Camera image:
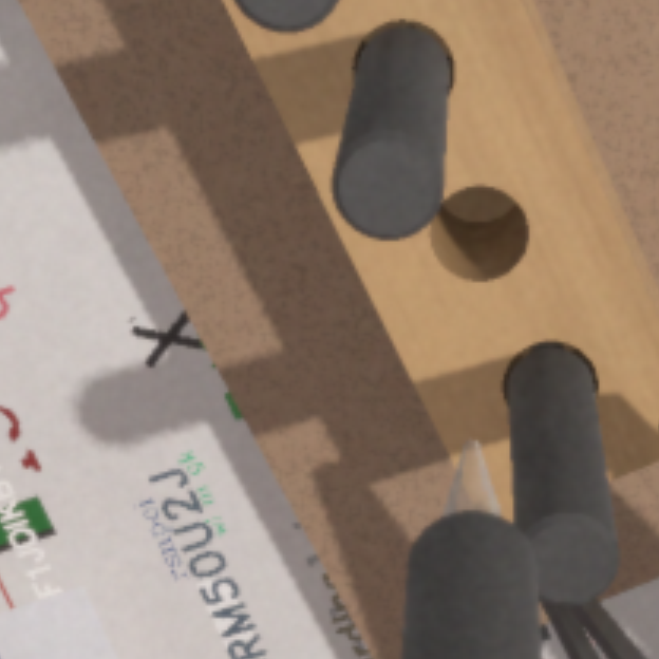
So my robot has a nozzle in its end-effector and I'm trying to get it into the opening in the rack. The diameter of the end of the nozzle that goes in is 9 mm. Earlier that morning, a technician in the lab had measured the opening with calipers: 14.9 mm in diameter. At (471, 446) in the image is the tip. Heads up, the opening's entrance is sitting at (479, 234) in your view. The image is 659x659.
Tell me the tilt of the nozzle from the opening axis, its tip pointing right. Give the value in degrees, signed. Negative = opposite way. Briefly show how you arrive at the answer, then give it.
Tip at (471, 446)
50 mm back along its center line: (471, 650)
If it were straight, that would be at (471, 650)
The difference has a component of 0.0 px right
At about 10.54 px/mm, that's 0.0 / 10.54 = 0.0 mm
Its tail end leans asin(0.0 / 50) = 0° that way
Answer: 0
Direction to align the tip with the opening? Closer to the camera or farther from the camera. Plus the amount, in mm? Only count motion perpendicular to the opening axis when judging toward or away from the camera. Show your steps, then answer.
Tip at (471, 446), opening at (479, 234)
Gap along the axis ≈ 74.0 mm
Pushed straight in, it lands at (471, 256)
Its miss has a component of 22.2 px farther from the camera
Scale that way ≈ 6.42 px/mm
Offset = 22.2 / 6.42 = 3.5 mm
Answer: Closer, 3.5 mm
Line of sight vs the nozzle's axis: 23°
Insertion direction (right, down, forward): [0.00, -0.42, 0.91]
